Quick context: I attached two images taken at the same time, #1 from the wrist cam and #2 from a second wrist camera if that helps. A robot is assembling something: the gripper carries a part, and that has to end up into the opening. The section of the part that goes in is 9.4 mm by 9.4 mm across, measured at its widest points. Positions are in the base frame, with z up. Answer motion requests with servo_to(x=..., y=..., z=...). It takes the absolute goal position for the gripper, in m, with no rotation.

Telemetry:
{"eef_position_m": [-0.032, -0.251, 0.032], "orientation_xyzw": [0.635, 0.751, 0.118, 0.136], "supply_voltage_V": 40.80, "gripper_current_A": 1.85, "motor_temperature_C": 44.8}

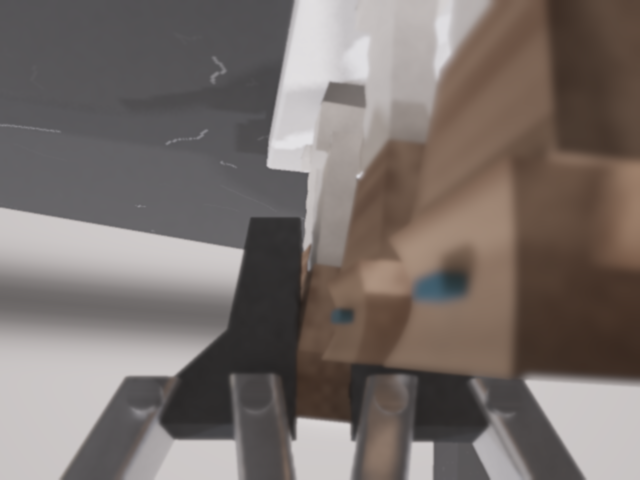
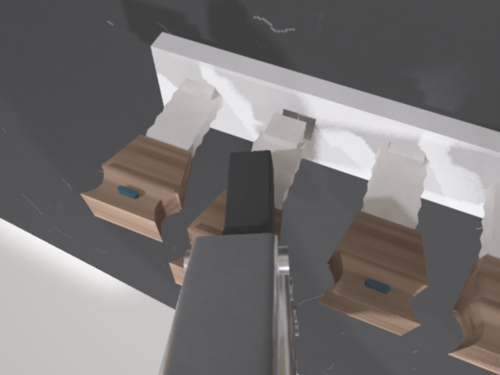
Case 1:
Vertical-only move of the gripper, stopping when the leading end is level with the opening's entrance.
servo_to(x=-0.032, y=-0.251, z=0.029)
